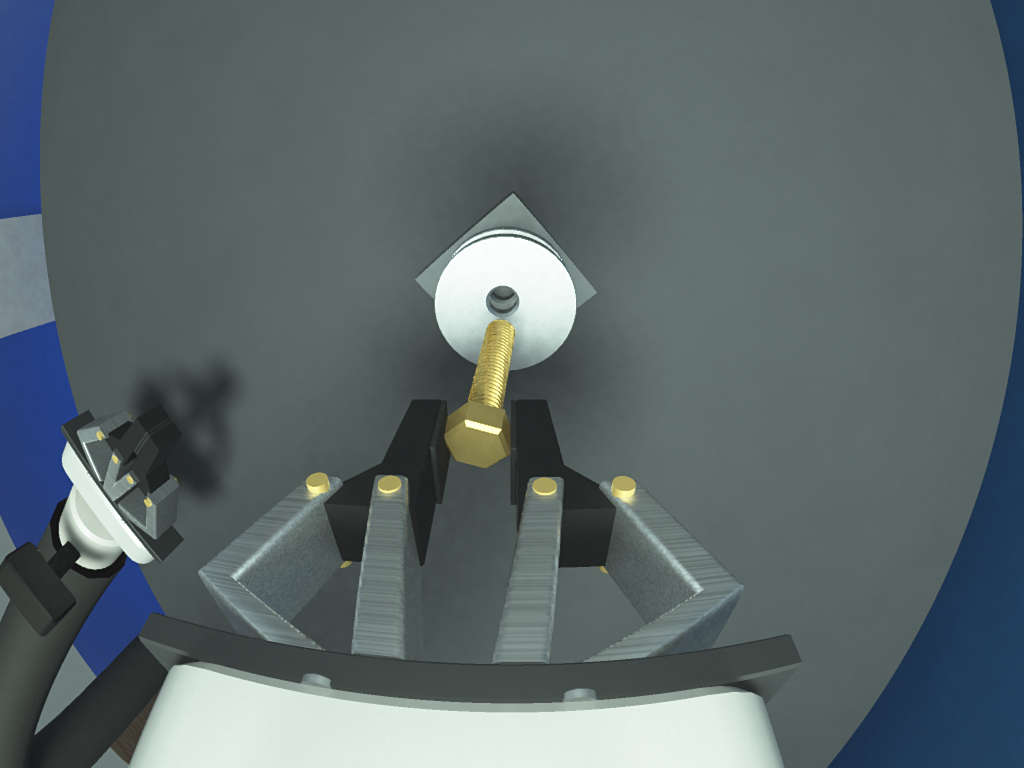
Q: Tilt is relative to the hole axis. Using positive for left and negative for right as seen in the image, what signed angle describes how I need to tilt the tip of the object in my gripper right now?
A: 5°
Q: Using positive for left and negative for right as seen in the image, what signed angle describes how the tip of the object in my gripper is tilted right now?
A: -5°
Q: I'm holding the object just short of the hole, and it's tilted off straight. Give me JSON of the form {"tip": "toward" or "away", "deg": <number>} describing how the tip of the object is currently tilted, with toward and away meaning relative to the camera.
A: {"tip": "toward", "deg": 12}
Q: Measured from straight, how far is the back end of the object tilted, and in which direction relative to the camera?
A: 12°, away from the camera
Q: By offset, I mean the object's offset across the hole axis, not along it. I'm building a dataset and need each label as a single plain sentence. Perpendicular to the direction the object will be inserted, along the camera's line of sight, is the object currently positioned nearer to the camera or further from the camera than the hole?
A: It is positioned further from the camera.
